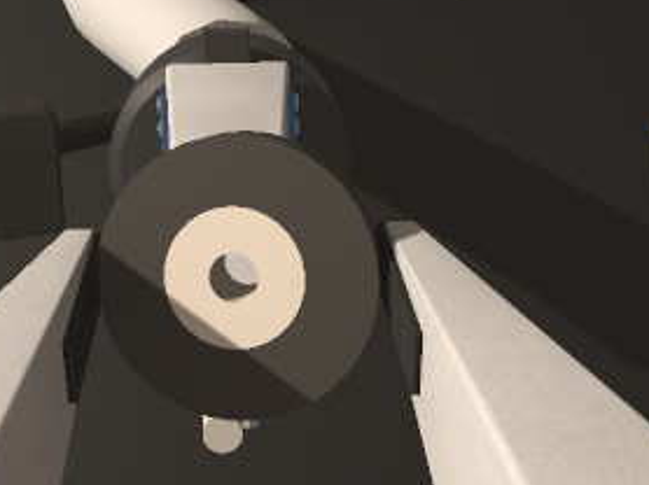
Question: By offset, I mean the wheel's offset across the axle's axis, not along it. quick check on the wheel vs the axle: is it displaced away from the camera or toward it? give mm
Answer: toward the camera, 32.5 mm
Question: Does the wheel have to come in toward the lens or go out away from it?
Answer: out
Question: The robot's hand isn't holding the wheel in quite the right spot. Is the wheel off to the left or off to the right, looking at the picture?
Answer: It's off to the right.
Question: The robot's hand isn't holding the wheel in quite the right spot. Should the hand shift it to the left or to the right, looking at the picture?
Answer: It should shift it to the left.
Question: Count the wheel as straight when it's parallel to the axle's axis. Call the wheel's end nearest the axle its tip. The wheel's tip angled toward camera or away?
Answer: away
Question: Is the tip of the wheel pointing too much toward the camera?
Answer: No
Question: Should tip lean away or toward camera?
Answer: toward
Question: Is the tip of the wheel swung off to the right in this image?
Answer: Yes.
